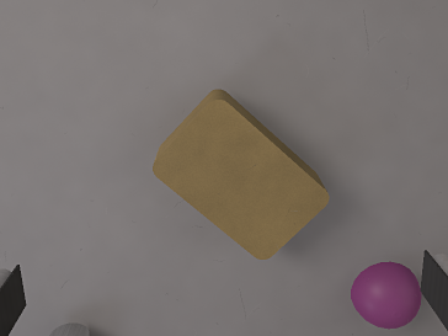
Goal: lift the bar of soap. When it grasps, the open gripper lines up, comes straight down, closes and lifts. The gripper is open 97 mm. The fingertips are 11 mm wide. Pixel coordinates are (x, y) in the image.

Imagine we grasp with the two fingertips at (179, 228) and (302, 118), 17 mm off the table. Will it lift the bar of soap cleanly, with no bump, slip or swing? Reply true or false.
true
